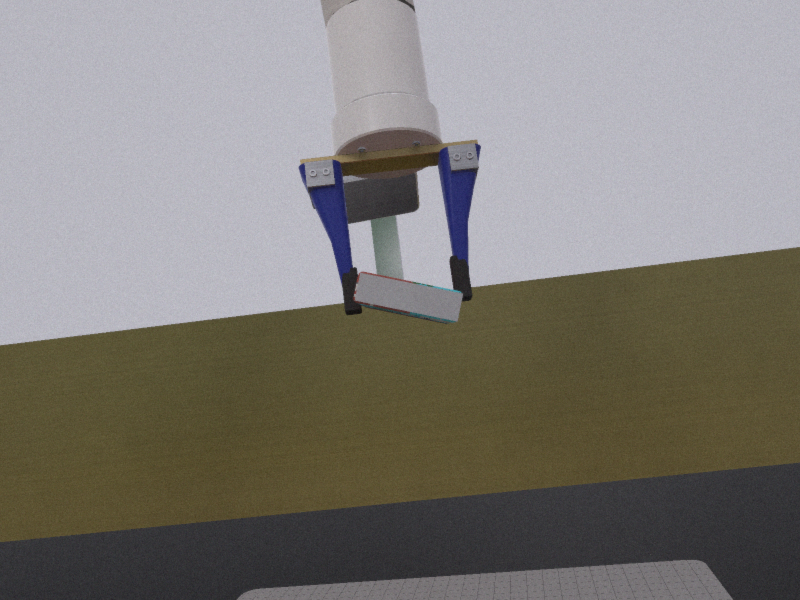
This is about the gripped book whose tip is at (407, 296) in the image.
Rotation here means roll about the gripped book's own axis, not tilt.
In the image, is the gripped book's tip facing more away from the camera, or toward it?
toward

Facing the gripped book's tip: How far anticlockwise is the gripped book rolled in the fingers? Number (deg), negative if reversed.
-18
